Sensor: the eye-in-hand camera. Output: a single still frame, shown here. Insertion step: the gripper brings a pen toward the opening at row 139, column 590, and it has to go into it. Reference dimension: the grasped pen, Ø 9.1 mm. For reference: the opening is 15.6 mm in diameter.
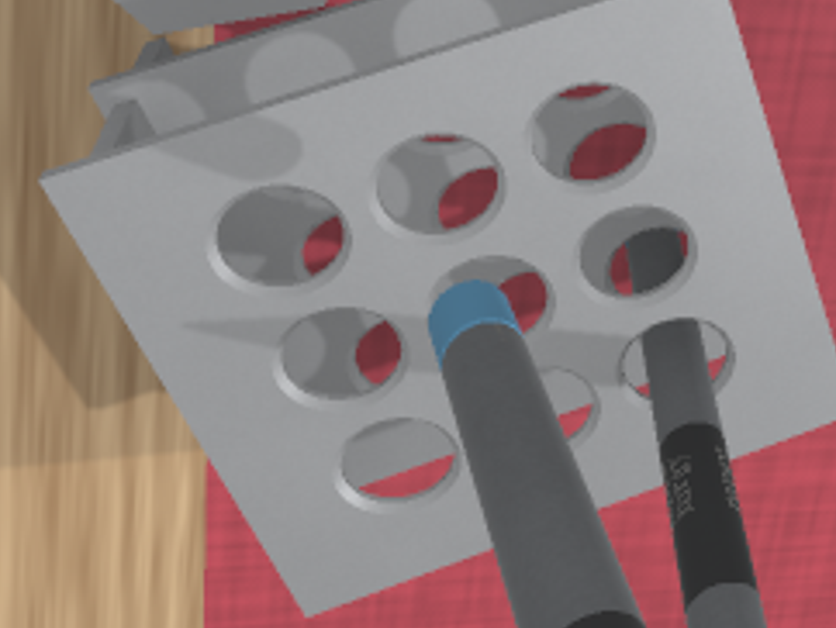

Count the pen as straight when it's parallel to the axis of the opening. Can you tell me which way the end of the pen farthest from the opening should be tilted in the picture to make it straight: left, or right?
Left
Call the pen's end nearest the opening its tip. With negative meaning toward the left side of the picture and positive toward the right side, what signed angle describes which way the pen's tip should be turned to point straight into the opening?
+10°
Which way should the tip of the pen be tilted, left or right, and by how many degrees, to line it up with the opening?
Right, 10 degrees
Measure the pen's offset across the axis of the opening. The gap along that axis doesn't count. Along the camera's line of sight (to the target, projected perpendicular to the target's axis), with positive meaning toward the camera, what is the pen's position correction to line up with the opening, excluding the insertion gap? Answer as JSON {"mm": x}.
{"mm": 4.9}
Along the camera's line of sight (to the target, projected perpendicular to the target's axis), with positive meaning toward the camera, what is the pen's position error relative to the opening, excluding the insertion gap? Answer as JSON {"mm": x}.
{"mm": -4.9}
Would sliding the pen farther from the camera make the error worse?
Yes
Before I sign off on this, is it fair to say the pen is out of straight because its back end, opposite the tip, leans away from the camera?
No
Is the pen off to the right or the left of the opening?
It's off to the left.
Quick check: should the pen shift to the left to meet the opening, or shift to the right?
It should shift to the right.
